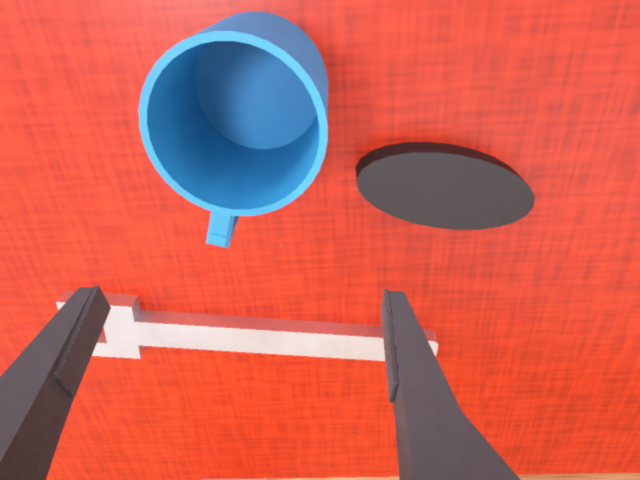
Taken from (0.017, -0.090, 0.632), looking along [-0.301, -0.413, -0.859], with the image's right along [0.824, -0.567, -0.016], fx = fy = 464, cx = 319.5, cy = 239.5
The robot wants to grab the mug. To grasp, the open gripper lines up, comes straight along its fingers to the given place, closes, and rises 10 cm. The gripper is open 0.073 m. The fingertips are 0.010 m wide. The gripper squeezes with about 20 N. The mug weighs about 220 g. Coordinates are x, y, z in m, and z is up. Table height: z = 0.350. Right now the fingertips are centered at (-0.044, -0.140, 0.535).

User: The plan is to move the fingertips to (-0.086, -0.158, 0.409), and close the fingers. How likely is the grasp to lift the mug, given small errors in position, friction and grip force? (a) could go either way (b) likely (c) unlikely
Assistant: b
